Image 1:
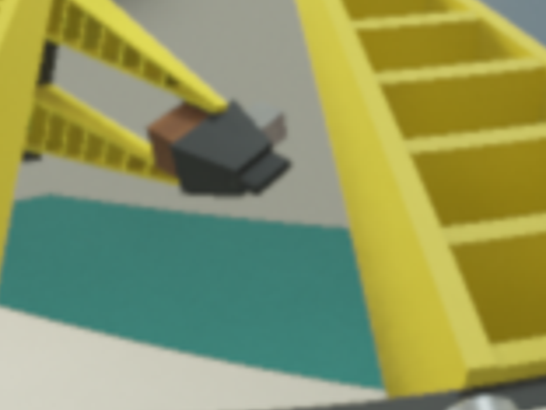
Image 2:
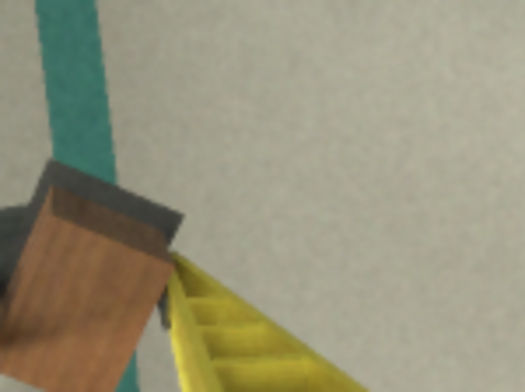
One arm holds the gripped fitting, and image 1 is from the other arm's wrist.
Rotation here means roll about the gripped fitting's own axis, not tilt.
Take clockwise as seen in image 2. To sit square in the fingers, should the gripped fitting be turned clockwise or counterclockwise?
counterclockwise
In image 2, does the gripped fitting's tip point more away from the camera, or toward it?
away
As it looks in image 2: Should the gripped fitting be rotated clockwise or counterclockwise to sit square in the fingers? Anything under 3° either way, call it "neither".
counterclockwise
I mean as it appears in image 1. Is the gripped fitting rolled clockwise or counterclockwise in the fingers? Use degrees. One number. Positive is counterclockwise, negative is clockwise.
27
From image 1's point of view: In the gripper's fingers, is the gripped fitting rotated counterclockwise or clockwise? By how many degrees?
27° counterclockwise
